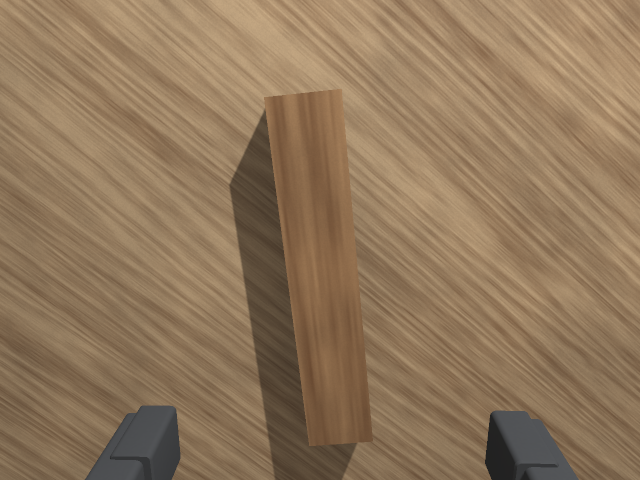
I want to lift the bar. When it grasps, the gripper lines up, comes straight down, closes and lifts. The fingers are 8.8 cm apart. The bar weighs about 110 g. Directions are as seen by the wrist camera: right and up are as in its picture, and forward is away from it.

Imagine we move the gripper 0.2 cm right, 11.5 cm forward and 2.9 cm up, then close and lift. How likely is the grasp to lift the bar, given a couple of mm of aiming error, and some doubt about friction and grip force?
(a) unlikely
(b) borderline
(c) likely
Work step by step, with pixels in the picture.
Open fingertips: (245, 292) and (417, 293)
Their height above the table: 3.1 cm
Way in: clear.
Between the pads: nothing. They close 0.4 cm short of it.
Answer: a

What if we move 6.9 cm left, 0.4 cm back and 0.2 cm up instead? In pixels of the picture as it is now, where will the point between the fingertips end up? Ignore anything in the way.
(85, 432)

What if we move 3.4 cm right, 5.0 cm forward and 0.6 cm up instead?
(417, 369)

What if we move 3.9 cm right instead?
(467, 435)

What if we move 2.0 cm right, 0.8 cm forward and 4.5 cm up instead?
(398, 277)

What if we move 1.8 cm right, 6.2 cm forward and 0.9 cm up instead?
(373, 354)

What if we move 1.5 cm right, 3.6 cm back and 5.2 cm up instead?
(405, 259)

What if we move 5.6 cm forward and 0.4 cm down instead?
(328, 391)
